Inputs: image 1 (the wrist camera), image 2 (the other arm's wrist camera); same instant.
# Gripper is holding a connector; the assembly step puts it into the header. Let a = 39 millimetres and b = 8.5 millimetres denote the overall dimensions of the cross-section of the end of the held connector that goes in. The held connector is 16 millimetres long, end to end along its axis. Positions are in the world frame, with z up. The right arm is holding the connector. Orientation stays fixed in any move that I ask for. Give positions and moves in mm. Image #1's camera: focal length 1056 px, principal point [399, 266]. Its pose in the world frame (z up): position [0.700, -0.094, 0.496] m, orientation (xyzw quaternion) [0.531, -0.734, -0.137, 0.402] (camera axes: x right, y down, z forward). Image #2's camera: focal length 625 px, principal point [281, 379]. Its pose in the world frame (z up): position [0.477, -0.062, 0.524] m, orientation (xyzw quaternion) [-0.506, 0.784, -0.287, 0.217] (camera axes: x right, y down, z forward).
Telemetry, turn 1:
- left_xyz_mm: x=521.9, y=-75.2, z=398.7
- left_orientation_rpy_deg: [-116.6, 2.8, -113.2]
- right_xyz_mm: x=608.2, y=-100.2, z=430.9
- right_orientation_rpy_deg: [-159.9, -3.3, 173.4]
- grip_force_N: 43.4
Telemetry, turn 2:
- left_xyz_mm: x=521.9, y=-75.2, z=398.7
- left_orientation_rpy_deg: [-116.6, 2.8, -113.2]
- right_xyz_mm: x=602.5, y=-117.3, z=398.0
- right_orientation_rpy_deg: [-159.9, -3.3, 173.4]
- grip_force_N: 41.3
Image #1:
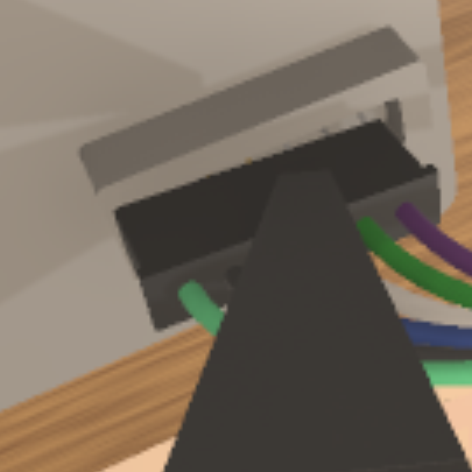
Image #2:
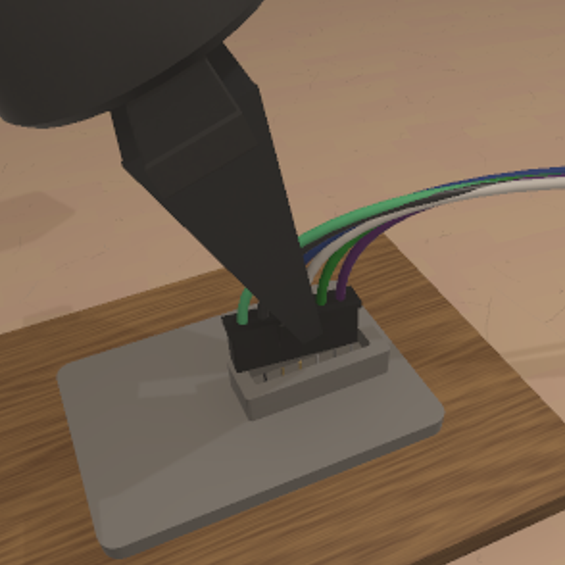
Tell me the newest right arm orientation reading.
[-159.9, -3.3, 173.4]
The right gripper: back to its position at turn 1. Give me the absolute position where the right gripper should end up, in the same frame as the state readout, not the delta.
x=608.2, y=-100.2, z=430.9
